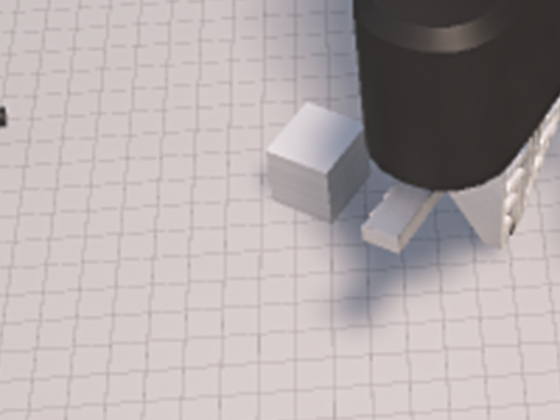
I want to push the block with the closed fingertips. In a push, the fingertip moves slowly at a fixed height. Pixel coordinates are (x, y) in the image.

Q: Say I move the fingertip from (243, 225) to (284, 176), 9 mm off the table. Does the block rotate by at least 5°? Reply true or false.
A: true
